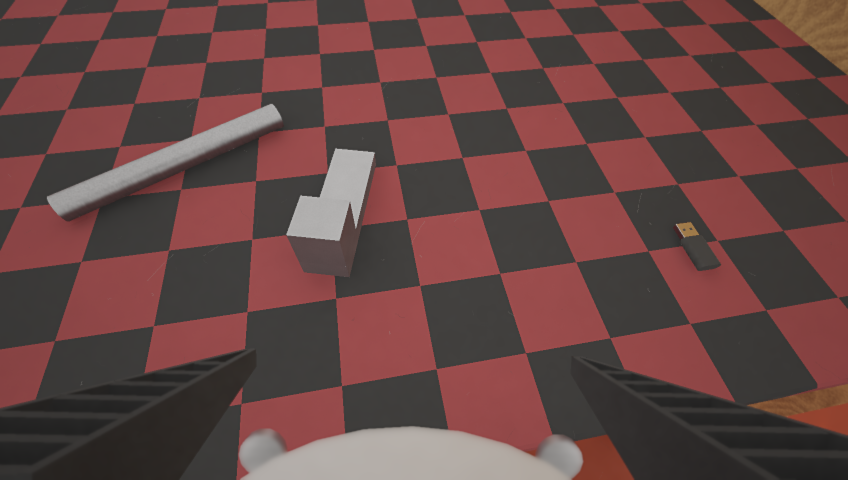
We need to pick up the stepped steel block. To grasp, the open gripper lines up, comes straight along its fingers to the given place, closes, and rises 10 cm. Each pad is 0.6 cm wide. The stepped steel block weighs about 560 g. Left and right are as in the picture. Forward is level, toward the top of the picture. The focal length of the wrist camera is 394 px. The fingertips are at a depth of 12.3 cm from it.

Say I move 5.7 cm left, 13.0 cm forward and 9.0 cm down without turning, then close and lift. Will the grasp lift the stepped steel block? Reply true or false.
true

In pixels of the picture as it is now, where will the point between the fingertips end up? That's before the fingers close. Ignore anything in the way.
(331, 206)
